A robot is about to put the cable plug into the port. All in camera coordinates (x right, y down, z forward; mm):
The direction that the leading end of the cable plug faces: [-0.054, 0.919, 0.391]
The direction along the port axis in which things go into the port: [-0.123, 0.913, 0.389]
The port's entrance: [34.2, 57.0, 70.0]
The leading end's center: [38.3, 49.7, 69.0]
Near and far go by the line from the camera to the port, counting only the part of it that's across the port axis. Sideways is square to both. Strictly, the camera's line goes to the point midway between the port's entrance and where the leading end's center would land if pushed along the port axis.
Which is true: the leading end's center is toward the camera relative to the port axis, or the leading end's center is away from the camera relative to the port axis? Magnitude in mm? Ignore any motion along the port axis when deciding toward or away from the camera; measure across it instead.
Away, 3.7 mm
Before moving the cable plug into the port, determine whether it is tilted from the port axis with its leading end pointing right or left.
Right
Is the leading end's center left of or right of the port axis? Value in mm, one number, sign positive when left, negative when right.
-0.8
